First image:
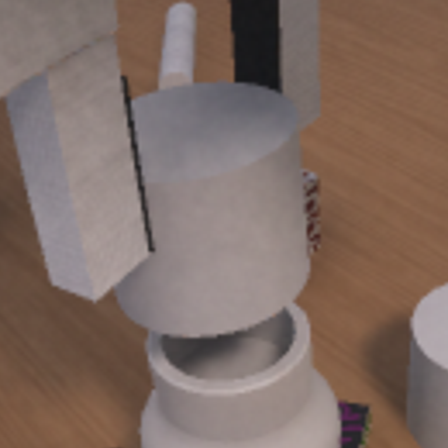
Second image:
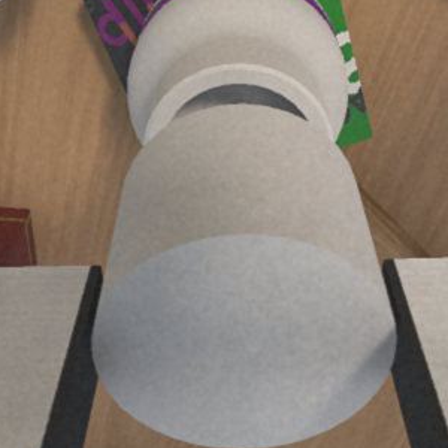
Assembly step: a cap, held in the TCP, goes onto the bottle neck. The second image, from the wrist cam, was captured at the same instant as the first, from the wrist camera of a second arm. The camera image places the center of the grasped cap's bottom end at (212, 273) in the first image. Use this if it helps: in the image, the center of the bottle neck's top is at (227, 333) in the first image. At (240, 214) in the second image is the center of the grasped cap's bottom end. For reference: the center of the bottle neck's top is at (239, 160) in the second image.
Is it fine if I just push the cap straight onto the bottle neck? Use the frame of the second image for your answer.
Not yet. Tilt the cap's back end 2° towards the camera, pivoting on its leading end. Shift the cap 2.0 mm towards the camera. Then guide it straight on.
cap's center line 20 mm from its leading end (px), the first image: (197, 182)
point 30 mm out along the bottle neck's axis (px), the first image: (212, 205)
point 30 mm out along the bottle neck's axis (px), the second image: (241, 262)
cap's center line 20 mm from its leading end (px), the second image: (242, 297)
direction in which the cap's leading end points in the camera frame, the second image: [-0.02, -0.66, 0.75]
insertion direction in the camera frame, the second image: [-0.02, -0.63, 0.78]
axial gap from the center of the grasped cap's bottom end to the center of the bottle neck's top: 14.1 mm
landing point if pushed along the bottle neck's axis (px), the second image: (239, 171)
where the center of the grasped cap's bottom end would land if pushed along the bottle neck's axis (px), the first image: (219, 330)
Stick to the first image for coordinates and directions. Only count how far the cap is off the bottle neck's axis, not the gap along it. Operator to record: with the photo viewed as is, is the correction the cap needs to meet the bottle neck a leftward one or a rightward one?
Rightward
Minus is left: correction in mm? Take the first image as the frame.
1.5 mm
